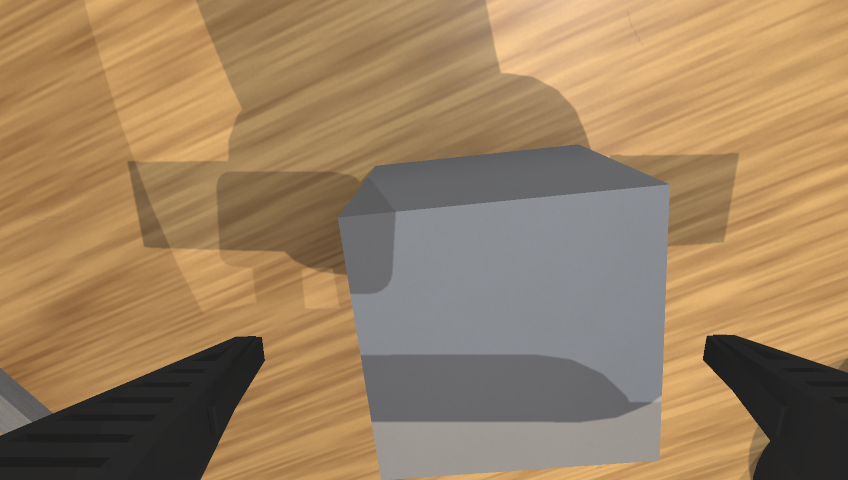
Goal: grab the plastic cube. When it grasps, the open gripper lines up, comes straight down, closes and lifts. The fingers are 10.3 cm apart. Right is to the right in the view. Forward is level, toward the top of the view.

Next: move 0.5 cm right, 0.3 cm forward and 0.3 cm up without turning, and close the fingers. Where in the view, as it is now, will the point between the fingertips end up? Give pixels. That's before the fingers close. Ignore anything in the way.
(505, 344)

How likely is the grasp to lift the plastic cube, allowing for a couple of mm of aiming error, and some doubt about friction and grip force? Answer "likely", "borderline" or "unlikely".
likely
